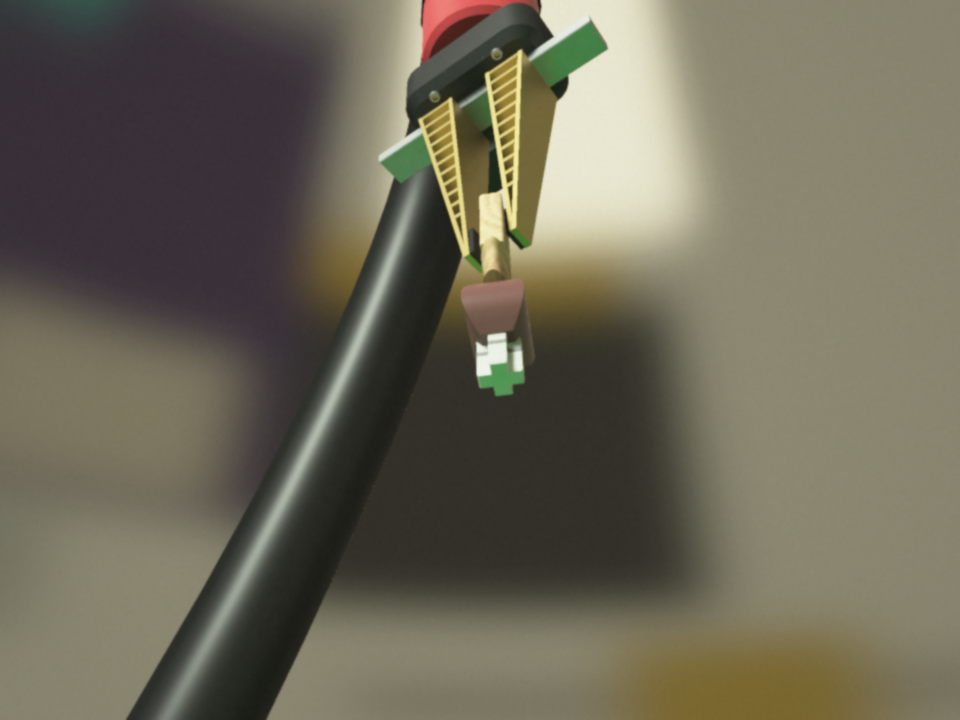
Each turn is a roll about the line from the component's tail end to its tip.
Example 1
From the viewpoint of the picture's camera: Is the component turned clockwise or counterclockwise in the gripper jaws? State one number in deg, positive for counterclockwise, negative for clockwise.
-27
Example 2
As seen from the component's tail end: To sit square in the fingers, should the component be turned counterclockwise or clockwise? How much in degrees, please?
clockwise, 27 degrees
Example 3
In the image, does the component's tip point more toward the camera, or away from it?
toward
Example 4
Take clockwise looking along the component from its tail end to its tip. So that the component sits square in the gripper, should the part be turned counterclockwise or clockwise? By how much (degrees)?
clockwise, 27 degrees
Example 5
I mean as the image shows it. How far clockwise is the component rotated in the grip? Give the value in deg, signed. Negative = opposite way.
27
